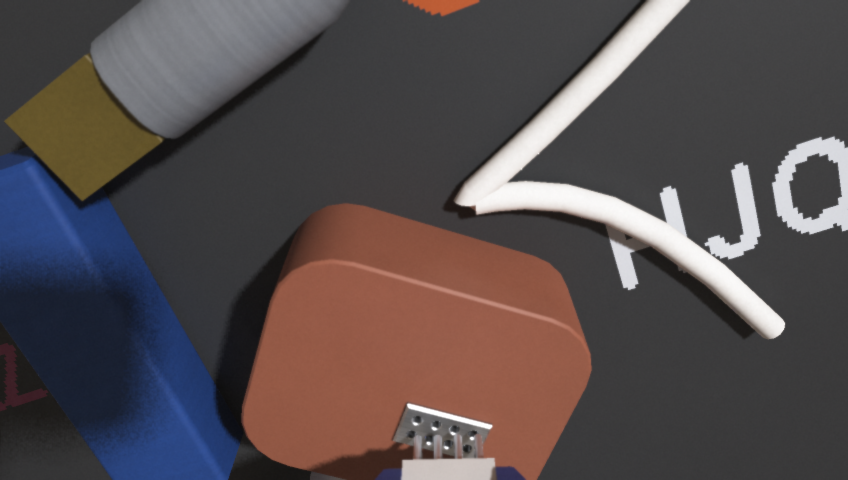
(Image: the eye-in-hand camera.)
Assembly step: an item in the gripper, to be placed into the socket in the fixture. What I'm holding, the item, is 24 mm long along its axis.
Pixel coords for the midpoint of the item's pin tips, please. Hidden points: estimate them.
(448, 445)
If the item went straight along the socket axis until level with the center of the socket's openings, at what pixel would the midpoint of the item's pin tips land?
(447, 436)
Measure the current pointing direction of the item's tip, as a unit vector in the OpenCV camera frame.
[0.01, -0.41, 0.91]
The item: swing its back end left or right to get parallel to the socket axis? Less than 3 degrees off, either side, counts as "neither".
neither
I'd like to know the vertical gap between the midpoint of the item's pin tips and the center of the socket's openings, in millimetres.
2 mm
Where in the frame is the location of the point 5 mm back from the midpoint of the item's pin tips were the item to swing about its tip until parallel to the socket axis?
(448, 466)
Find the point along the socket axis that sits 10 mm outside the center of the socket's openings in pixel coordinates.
(443, 476)
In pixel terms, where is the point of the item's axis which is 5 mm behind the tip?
(448, 465)
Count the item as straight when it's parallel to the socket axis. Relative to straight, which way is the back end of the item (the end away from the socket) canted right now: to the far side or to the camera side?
Camera side
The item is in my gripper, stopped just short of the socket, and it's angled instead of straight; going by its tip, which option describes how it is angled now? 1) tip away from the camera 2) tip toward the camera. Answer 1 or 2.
1
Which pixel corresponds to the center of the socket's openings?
(442, 435)
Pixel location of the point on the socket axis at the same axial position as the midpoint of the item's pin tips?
(442, 443)
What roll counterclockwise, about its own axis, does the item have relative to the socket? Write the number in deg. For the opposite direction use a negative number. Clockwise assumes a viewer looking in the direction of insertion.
20
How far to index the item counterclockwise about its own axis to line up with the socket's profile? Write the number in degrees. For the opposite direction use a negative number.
-20
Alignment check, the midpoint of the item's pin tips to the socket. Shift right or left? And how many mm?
Left, 1 mm
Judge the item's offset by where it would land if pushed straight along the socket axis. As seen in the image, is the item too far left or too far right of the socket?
Too far right
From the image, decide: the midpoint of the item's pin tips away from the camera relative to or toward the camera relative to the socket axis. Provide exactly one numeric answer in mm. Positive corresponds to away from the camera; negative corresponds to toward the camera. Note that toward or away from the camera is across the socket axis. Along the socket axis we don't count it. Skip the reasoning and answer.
0
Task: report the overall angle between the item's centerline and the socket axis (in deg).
2 degrees
